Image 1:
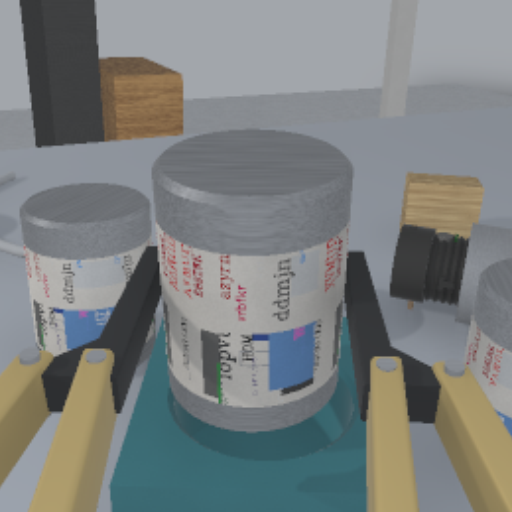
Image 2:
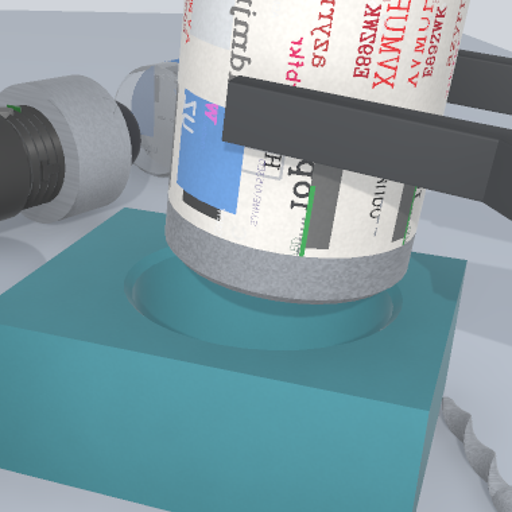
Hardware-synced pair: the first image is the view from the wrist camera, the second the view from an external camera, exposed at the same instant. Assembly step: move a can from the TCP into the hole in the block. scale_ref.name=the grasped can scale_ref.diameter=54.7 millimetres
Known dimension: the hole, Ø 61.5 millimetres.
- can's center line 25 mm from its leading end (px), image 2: (301, 143)
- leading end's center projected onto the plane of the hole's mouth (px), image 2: (281, 295)
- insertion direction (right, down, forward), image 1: [-0.04, 0.92, 0.40]
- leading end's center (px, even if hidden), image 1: (253, 374)
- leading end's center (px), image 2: (285, 250)
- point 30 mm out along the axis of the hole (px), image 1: (267, 316)
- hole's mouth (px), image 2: (262, 285)
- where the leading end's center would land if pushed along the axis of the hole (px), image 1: (252, 402)

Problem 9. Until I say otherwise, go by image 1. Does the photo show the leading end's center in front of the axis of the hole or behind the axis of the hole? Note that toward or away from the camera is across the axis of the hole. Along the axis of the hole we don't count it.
in front

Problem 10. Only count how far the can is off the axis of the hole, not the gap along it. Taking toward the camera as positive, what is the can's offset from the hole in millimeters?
6 mm
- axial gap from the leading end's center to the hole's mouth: 11 mm
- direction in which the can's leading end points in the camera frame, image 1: [-0.01, 0.88, 0.47]

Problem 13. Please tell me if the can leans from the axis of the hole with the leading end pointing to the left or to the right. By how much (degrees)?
1.6° right

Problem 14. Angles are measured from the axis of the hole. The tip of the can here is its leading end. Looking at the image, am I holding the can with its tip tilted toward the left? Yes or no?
No

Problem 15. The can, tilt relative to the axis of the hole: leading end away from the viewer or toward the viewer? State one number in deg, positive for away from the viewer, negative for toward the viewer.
4.6

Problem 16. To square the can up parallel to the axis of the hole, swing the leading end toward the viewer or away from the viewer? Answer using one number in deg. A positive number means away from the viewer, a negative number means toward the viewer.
-4.6
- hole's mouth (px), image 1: (264, 392)
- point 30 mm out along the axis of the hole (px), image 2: (271, 161)
